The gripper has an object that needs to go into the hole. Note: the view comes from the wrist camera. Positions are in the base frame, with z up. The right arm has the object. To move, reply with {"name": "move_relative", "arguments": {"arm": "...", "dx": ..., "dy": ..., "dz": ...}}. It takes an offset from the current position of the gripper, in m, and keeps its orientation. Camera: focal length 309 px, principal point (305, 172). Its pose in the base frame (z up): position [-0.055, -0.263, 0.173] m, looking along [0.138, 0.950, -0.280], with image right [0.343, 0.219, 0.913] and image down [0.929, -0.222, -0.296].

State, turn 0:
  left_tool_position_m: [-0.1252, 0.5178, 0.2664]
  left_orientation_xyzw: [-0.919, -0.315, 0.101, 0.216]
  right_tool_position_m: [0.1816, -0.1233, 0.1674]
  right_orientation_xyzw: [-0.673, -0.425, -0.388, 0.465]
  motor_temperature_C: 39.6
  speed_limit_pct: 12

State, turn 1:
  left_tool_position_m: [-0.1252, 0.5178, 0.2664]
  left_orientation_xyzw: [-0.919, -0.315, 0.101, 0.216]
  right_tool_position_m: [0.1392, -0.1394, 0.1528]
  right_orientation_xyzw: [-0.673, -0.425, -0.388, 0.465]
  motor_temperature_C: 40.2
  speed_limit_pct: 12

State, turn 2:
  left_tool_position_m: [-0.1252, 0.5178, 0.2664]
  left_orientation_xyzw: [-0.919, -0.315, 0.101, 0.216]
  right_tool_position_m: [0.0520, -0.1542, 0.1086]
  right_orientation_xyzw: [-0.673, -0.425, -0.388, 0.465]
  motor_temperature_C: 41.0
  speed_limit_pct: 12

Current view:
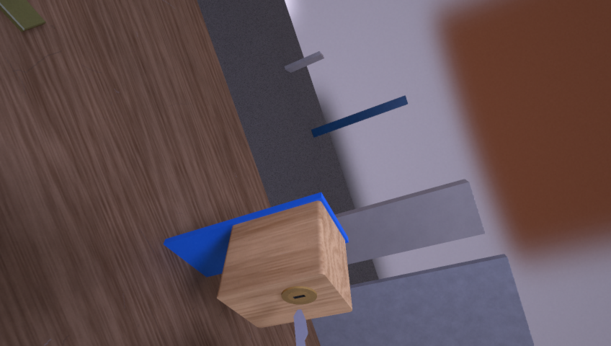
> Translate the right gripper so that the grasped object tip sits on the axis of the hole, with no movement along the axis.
{"name": "move_relative", "arguments": {"arm": "right", "dx": 0.0048, "dy": 0.0030, "dz": -0.0029}}
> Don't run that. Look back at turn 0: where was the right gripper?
[0.1816, -0.1233, 0.1674]
